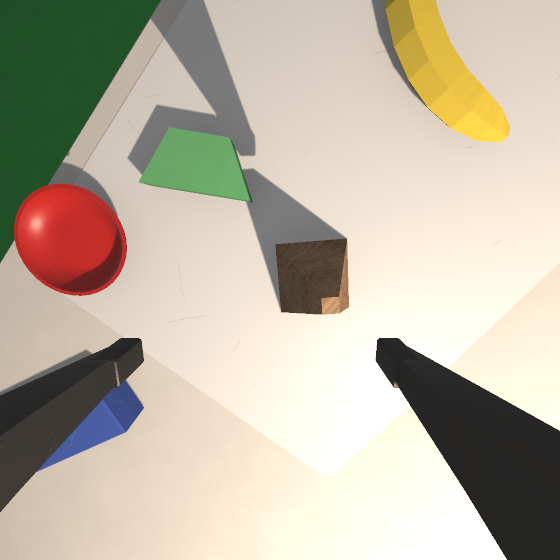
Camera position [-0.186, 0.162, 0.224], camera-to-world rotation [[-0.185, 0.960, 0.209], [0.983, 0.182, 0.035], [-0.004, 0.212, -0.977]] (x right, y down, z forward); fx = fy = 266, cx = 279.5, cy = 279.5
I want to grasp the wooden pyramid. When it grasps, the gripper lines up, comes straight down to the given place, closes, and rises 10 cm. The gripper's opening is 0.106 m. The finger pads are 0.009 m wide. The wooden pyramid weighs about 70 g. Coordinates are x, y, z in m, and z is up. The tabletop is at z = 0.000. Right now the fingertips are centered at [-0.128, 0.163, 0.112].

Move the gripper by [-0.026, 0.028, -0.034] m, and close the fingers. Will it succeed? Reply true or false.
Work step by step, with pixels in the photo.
Open fingertips: [227, 289] and [414, 288]
Their height above the table: 0.078 m
Way in: clear.
The fingers overlap it by 0.005 m from their tips.
Width at the pads: 0.012 m
Once gripped, the pads press on it about 20° from head-on.
Weight: about 70 g
Center of mass: [316, 282], 0.005 m horizontally from the middle of where it's gripped
The pads can hold that.
Answer: true

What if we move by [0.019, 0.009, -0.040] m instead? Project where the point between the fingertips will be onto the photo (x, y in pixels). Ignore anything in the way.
[273, 350]

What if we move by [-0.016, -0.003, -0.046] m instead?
[265, 290]

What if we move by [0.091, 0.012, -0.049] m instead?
[260, 437]

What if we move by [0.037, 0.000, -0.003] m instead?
[247, 415]
